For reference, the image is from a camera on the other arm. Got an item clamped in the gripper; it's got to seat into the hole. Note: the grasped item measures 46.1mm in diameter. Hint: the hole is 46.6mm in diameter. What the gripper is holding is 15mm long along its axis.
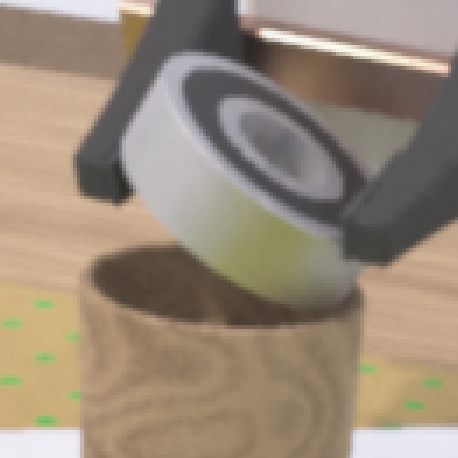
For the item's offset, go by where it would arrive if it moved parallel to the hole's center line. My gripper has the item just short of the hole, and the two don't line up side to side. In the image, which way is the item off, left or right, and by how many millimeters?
Right, 2.2 mm
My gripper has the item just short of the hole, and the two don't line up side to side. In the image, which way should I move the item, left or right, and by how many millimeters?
Left, 2.2 mm
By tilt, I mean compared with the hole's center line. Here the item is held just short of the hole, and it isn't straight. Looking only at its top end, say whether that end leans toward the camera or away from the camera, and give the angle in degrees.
Toward the camera, 13°
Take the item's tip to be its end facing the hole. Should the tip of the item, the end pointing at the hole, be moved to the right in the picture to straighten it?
Yes
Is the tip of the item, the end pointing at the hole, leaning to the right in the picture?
No
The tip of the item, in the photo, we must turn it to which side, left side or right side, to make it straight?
right
